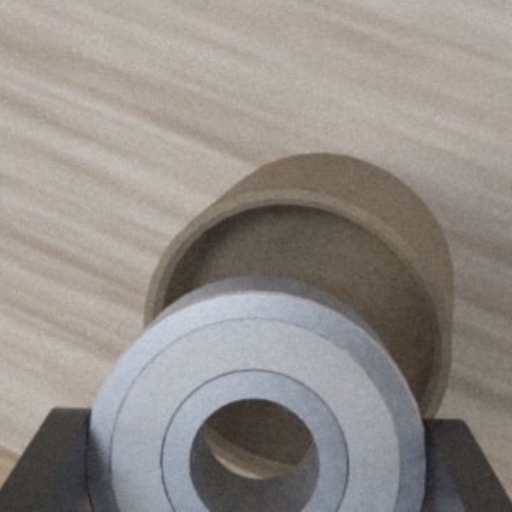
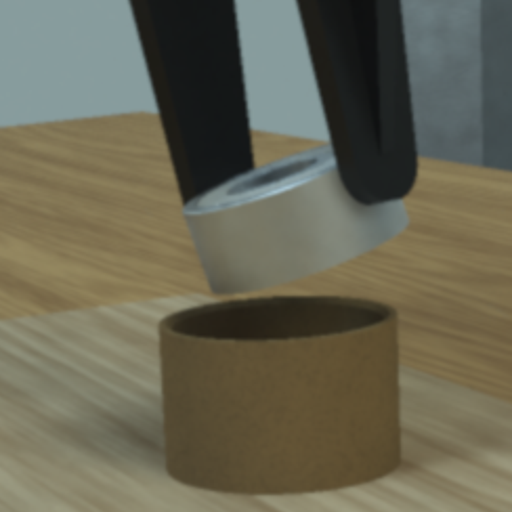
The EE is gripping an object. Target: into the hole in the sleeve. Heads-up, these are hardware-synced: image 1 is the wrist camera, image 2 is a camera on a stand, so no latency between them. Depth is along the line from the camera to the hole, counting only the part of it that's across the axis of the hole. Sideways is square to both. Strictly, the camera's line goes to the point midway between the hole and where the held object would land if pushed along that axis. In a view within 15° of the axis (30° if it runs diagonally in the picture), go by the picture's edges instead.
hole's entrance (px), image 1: (290, 341)
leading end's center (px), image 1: (259, 422)
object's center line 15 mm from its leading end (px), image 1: (254, 462)
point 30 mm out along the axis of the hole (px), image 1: (232, 458)
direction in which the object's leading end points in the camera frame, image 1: [0.06, 0.02, 1.00]
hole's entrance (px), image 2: (276, 317)
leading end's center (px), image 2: (308, 255)
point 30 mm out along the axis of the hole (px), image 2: (270, 148)
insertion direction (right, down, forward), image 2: [0.08, 0.96, 0.25]
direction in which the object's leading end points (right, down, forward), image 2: [0.36, 0.91, 0.21]
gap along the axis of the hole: 0.010 m
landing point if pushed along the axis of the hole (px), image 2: (310, 312)
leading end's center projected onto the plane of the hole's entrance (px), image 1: (276, 386)
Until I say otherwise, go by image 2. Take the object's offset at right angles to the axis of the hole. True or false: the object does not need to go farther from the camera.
True
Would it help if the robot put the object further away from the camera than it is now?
No
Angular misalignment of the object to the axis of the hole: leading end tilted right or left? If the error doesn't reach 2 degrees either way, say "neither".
right
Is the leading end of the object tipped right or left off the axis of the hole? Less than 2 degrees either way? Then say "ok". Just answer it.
right
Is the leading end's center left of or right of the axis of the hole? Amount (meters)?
right, 0.006 m
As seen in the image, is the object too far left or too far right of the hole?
Too far right
